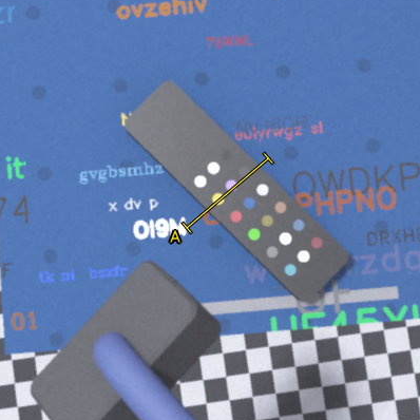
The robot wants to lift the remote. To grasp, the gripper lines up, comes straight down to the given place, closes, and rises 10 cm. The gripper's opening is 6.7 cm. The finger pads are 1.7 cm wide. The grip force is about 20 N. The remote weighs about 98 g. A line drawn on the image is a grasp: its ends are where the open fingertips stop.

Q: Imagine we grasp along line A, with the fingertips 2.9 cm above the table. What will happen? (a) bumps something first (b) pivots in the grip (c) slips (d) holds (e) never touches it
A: e
